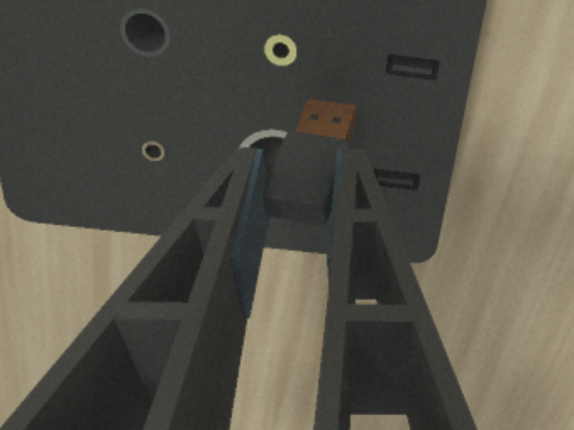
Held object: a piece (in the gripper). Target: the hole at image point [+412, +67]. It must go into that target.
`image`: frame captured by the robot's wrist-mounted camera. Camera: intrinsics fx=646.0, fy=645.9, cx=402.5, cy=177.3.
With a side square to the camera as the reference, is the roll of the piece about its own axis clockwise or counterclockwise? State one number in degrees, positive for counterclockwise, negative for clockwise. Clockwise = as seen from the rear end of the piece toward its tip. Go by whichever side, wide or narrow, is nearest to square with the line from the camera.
19.5
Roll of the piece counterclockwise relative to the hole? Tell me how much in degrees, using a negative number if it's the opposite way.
6.0
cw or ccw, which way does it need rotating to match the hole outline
cw
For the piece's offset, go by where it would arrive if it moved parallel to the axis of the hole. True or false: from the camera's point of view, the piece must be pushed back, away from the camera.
False
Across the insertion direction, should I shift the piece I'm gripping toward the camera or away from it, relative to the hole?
I should shift it toward the camera.
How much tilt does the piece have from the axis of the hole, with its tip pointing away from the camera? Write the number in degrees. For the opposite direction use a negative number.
-23.6
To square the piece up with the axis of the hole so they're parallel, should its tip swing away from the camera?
yes
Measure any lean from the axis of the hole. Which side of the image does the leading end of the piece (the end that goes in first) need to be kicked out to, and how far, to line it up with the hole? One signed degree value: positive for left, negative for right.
9.0°
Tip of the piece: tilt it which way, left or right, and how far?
9.0° to the left
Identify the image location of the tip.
(333, 107)
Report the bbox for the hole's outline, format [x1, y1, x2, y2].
[385, 53, 440, 80]
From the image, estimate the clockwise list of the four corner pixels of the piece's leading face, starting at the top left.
(308, 97), (356, 104), (357, 117), (310, 110)
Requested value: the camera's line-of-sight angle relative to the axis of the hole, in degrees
20.5°
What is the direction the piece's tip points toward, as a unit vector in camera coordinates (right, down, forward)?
[0.20, -0.78, 0.59]
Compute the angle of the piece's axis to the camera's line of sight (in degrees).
49.6°
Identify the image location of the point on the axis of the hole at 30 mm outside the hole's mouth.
(414, 120)
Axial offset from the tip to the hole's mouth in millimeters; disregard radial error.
5.9 mm
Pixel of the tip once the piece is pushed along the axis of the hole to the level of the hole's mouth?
(335, 98)
